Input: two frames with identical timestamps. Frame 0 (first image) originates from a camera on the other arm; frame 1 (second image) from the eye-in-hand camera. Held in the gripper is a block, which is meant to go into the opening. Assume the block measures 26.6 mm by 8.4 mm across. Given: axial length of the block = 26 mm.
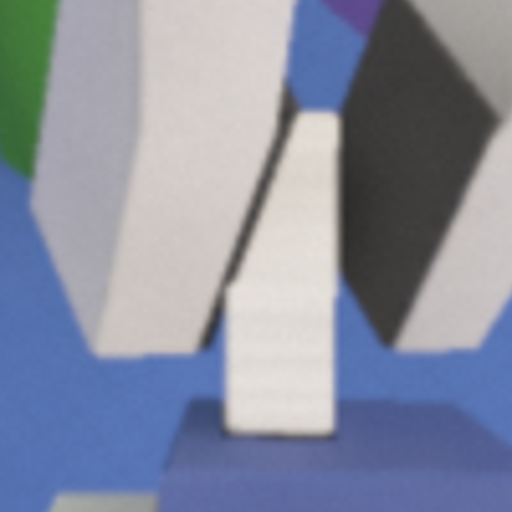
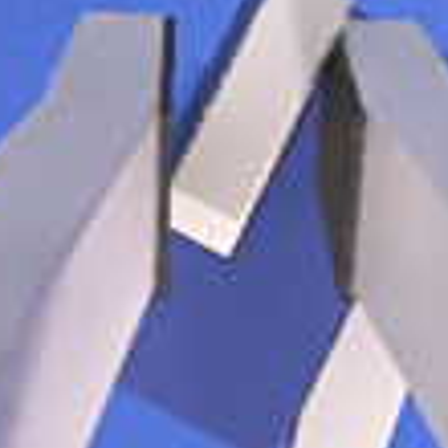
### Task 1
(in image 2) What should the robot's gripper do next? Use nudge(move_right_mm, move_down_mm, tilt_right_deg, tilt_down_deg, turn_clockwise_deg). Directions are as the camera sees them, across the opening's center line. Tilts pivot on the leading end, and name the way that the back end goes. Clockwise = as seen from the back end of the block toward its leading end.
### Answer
nudge(0.1, -0.2, 0, 0, 0)
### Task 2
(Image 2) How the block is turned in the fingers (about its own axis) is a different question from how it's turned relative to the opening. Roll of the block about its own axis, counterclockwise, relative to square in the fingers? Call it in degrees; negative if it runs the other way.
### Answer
-26
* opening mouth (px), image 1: (275,420)
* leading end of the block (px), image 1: (275,417)
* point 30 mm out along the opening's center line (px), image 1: (281,77)
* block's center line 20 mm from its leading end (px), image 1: (278,189)
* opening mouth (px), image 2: (247,140)
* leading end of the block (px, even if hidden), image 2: (246,141)
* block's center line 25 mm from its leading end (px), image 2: (261,92)
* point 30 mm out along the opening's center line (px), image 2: (266,79)
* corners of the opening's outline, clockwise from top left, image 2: (263,27), (330,61), (230,262), (159,224)
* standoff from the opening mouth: 0 mm
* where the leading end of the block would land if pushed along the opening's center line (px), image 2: (246,142)
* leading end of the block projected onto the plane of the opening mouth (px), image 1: (275,421)
